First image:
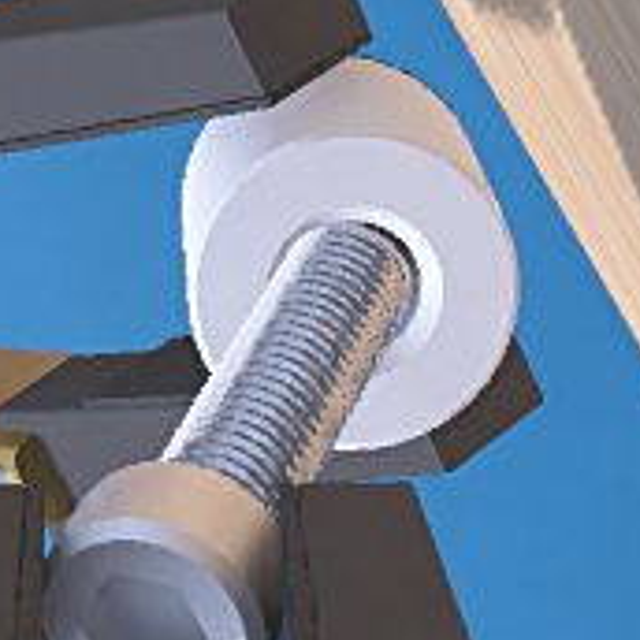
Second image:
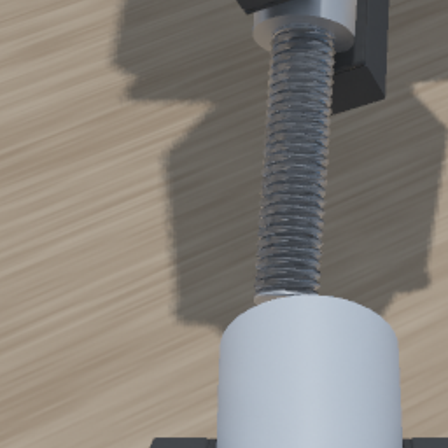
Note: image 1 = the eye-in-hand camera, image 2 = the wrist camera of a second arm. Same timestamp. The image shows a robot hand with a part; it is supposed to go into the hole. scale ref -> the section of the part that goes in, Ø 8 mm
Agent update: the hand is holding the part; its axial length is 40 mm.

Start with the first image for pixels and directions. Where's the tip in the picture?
(350, 278)

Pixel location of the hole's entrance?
(354, 293)

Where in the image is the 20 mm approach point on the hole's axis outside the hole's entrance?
(376, 381)

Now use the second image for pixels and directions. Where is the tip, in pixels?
(285, 304)

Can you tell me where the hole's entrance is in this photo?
(309, 348)

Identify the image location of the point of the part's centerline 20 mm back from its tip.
(296, 143)

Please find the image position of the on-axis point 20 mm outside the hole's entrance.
(308, 216)

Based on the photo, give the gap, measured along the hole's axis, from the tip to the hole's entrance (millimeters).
6.8 mm

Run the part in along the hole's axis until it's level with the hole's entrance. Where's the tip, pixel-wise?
(285, 351)

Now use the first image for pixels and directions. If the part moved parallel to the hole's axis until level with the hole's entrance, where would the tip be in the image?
(343, 251)

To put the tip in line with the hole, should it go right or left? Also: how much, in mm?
right, 0.7 mm

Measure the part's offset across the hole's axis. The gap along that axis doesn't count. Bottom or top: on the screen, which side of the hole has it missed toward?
top

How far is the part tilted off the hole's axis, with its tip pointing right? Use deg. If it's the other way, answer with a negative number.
18

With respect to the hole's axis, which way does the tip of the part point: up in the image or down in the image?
up

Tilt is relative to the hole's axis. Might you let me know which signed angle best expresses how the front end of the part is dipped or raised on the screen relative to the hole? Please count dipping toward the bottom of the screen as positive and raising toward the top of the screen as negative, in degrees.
-13°
